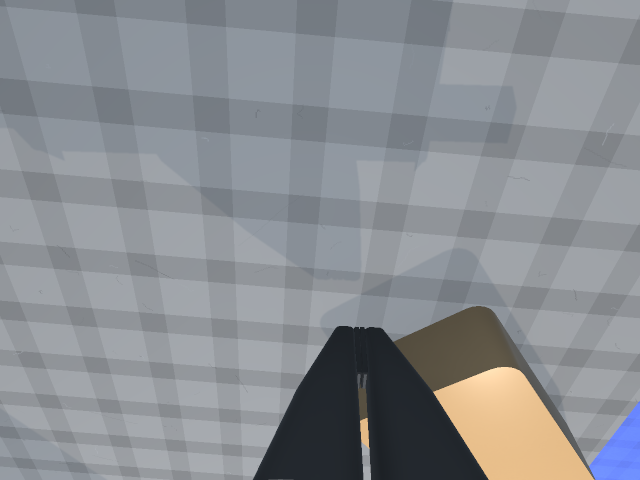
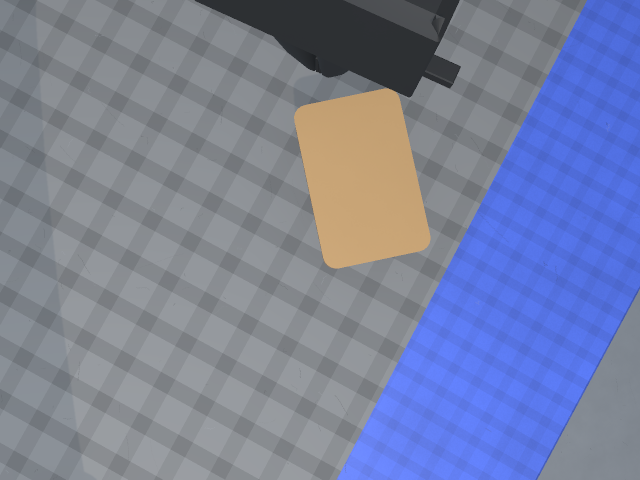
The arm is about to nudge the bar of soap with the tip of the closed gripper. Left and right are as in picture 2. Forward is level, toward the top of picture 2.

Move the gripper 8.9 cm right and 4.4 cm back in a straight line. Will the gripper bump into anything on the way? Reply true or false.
true
